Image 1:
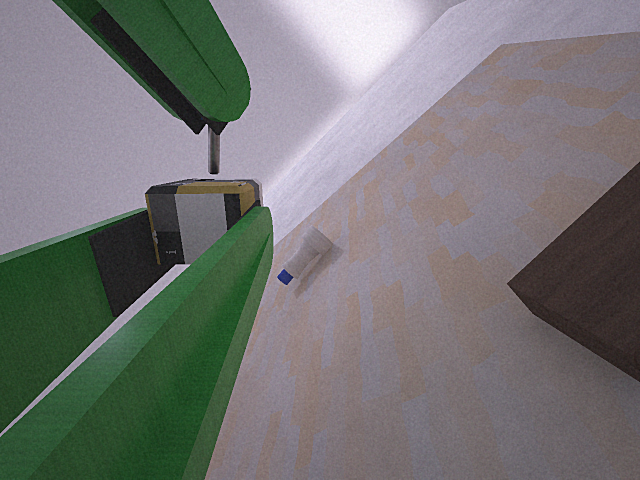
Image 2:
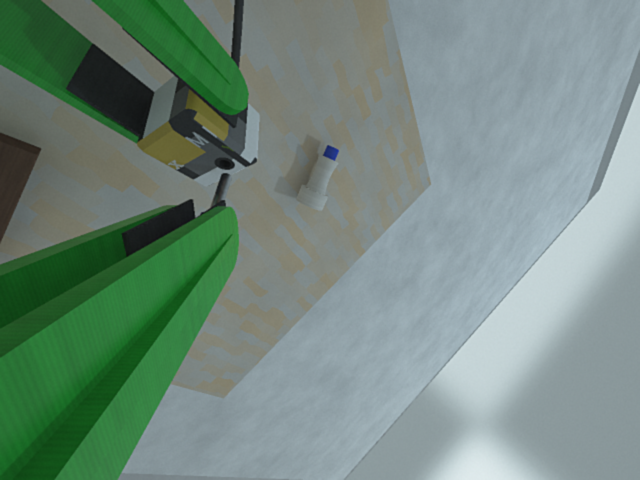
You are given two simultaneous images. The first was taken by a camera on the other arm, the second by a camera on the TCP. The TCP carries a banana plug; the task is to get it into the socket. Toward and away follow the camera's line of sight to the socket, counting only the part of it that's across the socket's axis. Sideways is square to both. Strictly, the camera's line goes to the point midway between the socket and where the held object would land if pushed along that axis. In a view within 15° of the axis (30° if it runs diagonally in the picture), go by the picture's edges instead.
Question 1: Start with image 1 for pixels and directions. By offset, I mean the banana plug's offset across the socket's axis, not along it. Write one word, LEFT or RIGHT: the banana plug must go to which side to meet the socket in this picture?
LEFT

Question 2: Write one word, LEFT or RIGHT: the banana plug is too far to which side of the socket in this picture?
RIGHT

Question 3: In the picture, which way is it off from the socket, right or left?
right

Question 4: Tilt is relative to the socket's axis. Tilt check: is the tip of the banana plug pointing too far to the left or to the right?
left

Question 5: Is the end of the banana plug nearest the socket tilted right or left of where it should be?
left

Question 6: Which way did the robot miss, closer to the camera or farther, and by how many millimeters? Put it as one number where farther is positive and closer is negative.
+2.4 mm

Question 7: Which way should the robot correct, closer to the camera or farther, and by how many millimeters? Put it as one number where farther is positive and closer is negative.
-2.4 mm

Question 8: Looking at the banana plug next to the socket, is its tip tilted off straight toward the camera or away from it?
Its tip is tilted off away from the camera.
